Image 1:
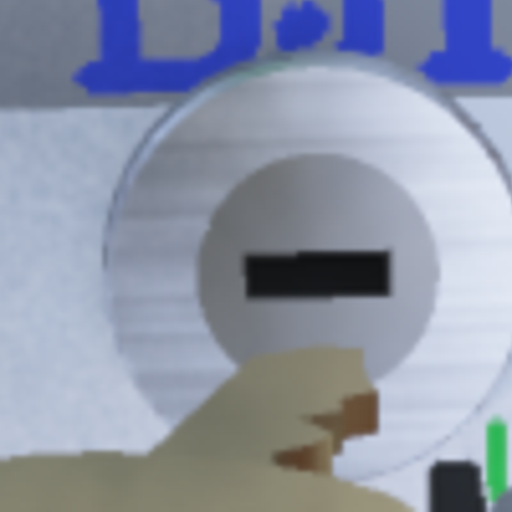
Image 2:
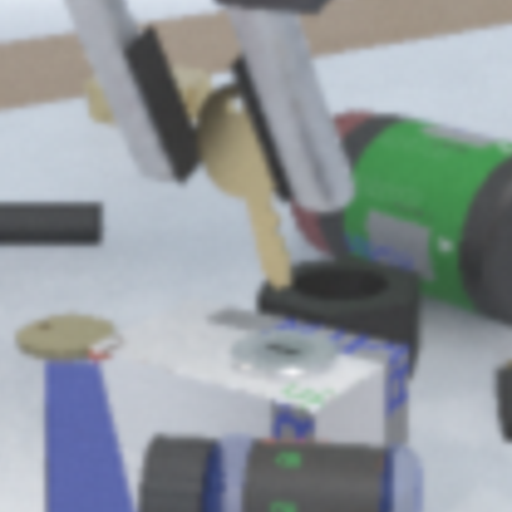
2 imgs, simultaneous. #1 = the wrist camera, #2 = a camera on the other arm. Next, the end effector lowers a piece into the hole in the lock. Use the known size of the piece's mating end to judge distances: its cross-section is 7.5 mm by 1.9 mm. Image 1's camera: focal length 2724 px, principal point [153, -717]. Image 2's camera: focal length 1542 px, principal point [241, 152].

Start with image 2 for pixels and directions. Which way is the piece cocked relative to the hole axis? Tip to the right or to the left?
Right
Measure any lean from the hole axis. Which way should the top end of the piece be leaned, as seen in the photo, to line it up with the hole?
Right
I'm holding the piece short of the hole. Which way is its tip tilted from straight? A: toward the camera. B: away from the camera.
A
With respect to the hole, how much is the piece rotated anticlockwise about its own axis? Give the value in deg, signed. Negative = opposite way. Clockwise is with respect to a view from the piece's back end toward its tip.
0
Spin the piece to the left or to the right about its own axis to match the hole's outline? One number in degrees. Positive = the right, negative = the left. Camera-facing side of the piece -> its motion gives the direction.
0
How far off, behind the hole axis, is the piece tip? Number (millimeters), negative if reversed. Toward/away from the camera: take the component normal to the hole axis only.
0.5
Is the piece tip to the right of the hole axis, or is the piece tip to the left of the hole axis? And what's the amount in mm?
Right, 0.4 mm
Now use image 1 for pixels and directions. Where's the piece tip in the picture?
[341, 367]
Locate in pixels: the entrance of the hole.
[318, 274]
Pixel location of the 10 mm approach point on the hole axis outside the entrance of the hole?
[333, 345]
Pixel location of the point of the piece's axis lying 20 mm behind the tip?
[219, 494]
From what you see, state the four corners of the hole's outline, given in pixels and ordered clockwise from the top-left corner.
[243, 253], [391, 249], [392, 296], [244, 300]
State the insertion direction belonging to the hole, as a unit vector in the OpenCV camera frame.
[-0.02, 0.00, 1.00]
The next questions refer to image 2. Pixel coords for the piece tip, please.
[283, 286]
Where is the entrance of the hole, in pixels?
[283, 349]
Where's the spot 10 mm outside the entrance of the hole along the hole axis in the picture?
[282, 306]
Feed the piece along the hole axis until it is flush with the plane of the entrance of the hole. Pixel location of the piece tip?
[284, 349]
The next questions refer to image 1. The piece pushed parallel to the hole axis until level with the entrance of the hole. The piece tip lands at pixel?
[318, 263]
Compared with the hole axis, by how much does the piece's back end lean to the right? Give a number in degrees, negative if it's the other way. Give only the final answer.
-19
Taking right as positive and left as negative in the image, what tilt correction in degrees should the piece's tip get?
-19°
